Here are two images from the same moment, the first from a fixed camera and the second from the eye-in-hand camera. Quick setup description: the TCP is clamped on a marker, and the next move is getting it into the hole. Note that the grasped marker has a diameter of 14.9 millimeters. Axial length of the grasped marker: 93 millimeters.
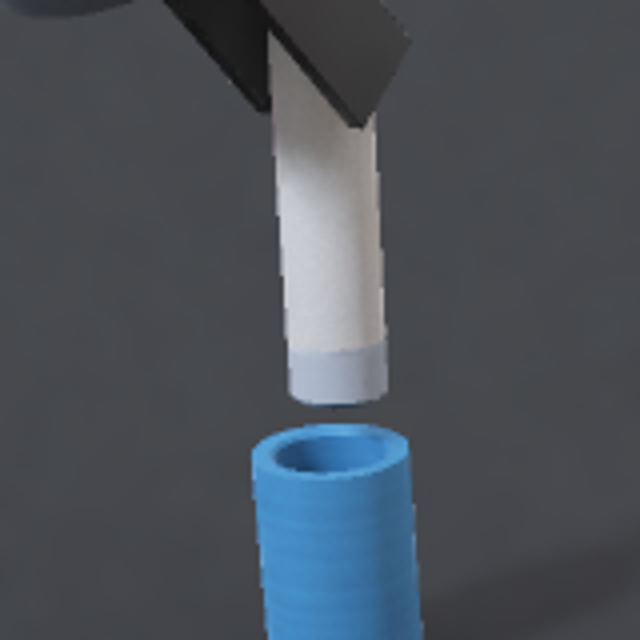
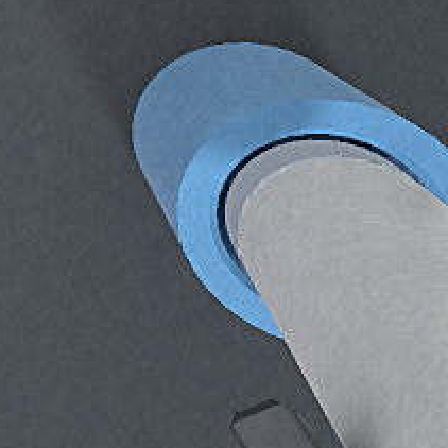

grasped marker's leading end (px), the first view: (339, 396)
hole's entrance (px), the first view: (330, 451)
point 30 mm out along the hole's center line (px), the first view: (315, 261)
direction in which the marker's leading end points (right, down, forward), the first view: [0.01, 0.91, 0.42]
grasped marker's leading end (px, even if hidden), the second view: (322, 219)
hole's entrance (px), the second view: (326, 225)
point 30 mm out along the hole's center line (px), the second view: (441, 346)
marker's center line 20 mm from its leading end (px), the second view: (382, 288)
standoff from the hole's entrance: 8 mm
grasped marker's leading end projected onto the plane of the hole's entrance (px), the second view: (300, 196)
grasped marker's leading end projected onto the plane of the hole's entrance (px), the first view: (343, 444)

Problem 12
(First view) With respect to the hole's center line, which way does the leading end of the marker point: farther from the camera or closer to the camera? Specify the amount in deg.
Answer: 3° closer

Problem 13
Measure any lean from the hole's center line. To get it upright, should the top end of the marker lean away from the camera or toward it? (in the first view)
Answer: toward

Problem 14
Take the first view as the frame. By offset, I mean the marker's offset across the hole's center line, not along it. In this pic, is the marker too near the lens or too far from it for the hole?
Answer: Too far

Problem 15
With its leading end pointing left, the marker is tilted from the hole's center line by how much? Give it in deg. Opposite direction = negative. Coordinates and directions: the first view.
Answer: 1

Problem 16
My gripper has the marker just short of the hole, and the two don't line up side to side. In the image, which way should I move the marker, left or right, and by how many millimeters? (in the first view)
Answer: Left, 2 mm

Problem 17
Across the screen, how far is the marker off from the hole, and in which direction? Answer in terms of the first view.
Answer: 2 mm to the right
